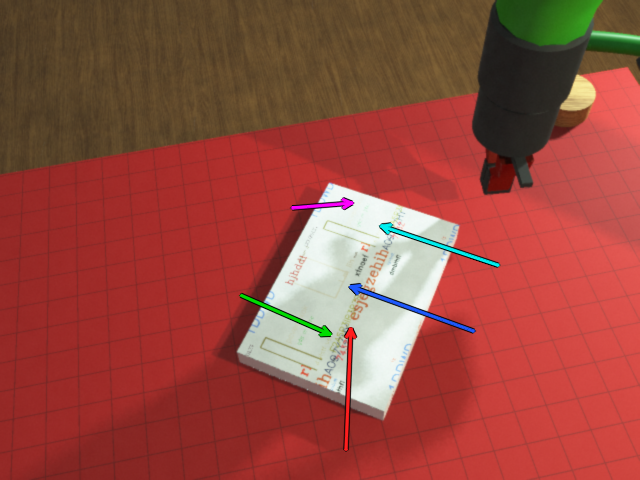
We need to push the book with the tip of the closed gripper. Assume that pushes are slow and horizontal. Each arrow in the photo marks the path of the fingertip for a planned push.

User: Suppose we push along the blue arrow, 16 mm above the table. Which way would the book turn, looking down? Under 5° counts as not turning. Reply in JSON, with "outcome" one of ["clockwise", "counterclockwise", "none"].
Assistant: {"outcome": "none"}
